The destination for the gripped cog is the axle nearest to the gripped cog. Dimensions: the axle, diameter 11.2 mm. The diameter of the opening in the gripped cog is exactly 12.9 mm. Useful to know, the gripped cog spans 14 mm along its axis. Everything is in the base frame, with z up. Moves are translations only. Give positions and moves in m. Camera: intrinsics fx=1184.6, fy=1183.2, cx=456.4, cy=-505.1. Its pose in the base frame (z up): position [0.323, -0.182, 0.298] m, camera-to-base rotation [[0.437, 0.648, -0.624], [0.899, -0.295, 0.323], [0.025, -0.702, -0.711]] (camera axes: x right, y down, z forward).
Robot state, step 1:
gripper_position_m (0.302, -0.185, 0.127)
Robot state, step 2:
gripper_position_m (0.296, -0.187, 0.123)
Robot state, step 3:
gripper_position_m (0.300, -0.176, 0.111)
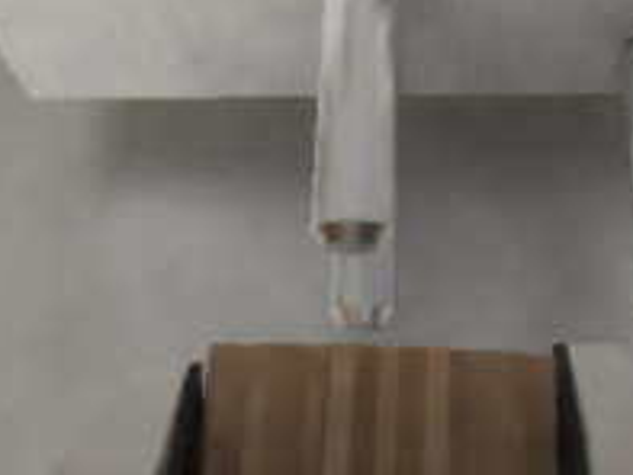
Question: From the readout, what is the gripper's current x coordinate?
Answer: 0.300 m
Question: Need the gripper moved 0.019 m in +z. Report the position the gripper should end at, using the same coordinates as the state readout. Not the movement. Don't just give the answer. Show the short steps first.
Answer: Now at (0.300, -0.176, 0.111)
Move by (0.000, 0.000, 0.019)
x: 0.300 + 0.000 = 0.300
y: -0.176 + 0.000 = -0.176
z: 0.111 + 0.019 = 0.130
Final answer: (0.300, -0.176, 0.130)
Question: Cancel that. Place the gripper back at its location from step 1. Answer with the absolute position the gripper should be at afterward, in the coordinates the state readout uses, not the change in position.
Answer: (0.302, -0.185, 0.127)
